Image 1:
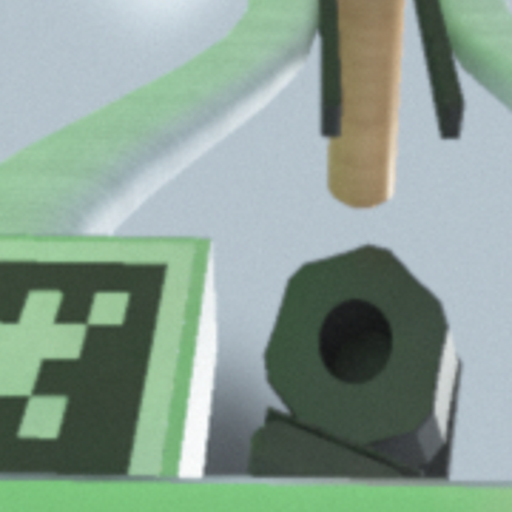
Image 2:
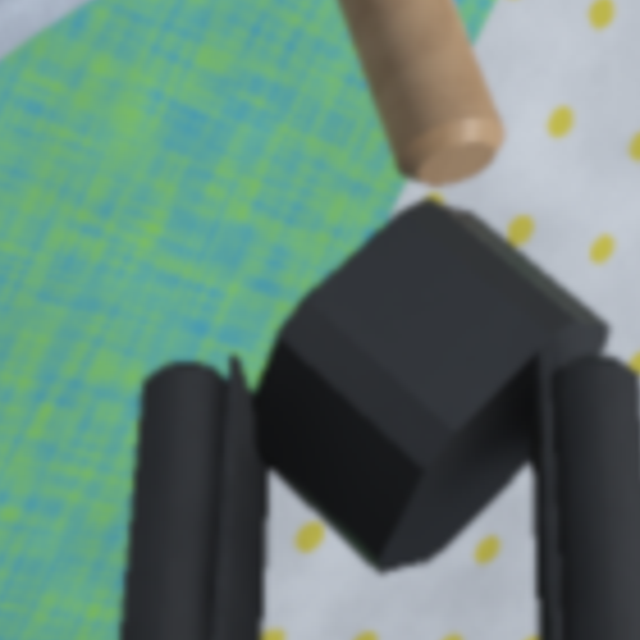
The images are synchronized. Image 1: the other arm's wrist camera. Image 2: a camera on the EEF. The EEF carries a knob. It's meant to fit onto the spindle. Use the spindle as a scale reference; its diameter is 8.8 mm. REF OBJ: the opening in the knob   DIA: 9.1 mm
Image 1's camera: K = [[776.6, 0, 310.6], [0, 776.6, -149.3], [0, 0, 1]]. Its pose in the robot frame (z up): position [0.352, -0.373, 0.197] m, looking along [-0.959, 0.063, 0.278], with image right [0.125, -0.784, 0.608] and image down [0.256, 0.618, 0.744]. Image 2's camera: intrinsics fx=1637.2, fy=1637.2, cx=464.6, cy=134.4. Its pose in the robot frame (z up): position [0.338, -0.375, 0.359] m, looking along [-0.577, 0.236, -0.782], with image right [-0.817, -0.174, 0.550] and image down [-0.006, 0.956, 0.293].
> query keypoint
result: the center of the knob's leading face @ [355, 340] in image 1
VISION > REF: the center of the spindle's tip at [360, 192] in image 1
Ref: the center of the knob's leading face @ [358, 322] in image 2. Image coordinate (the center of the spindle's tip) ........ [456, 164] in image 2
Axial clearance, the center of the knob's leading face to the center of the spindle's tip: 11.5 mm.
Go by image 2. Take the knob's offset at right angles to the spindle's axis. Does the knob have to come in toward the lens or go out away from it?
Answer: out

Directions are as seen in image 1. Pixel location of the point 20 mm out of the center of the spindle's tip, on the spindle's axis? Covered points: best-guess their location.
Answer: [354, 316]

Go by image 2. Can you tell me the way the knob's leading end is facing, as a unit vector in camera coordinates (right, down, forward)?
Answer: [-0.73, -0.59, 0.36]

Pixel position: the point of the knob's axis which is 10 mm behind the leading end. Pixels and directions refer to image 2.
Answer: [462, 414]

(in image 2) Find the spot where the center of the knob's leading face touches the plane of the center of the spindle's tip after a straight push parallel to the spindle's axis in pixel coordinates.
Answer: [312, 182]

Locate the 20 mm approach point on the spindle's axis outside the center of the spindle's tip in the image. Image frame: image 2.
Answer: [546, 402]

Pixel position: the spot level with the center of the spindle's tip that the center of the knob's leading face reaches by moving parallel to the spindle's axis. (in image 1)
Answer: [358, 260]

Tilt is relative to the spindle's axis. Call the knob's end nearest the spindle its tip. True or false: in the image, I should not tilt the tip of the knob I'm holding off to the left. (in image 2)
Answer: True

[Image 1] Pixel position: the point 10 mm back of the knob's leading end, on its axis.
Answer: [367, 367]
